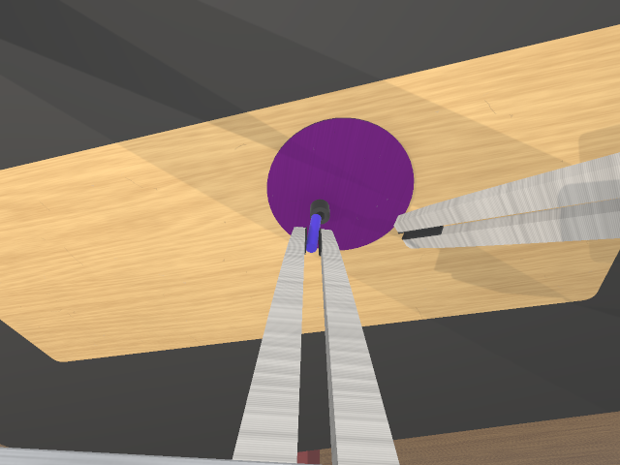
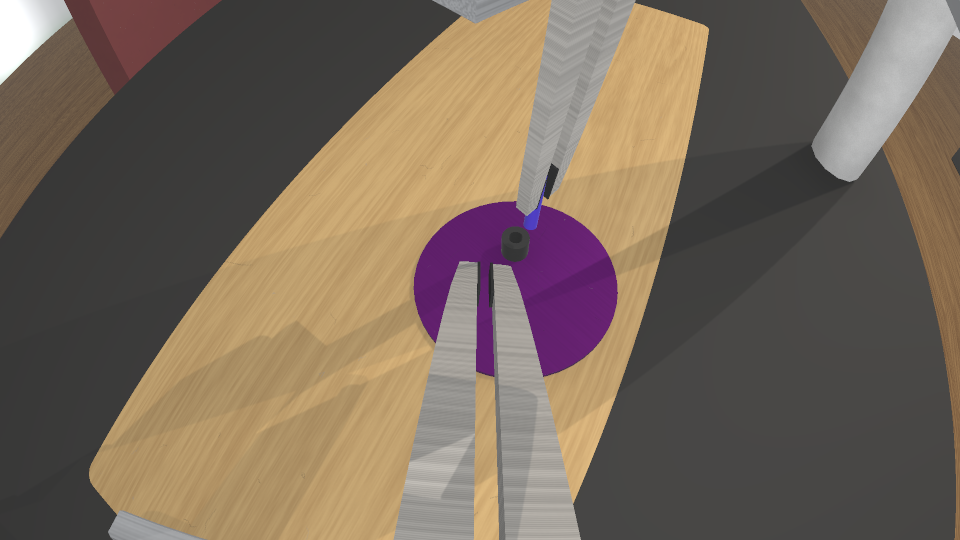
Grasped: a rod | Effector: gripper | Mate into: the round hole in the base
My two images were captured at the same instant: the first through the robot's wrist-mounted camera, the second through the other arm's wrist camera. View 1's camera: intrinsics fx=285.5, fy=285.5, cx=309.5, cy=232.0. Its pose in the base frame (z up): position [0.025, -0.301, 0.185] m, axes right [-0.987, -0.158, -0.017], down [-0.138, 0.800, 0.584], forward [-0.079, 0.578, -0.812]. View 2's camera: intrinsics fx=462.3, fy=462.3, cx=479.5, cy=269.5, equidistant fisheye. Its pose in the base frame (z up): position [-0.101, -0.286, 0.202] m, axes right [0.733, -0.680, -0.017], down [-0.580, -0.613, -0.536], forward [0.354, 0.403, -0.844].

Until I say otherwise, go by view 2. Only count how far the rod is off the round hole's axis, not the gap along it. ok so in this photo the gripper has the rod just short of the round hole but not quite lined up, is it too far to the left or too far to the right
too far to the right
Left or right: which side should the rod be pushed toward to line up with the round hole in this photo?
left
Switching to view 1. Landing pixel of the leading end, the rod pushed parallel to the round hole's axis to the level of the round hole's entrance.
(316, 208)
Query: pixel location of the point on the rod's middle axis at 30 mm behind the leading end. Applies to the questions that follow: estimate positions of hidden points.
(311, 245)
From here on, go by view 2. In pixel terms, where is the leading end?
(530, 225)
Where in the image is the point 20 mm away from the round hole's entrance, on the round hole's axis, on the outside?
(517, 212)
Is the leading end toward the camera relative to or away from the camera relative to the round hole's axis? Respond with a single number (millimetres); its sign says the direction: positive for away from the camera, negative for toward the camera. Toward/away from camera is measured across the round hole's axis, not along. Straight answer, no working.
-0.6
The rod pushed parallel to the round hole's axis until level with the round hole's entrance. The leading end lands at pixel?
(528, 239)
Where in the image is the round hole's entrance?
(515, 237)
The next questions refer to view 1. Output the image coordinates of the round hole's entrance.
(320, 216)
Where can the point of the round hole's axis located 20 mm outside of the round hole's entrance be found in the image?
(320, 232)
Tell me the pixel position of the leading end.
(316, 218)
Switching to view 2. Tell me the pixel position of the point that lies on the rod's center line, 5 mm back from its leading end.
(531, 218)
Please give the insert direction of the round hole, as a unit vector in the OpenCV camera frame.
[0.02, 0.54, 0.84]
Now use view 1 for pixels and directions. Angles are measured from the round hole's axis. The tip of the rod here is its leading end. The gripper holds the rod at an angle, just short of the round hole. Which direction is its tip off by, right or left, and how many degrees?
Right, 5 degrees
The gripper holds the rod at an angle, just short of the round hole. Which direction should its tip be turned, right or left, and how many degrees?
Left, 5 degrees
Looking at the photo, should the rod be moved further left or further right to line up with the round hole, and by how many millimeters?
Further right, 2.7 mm
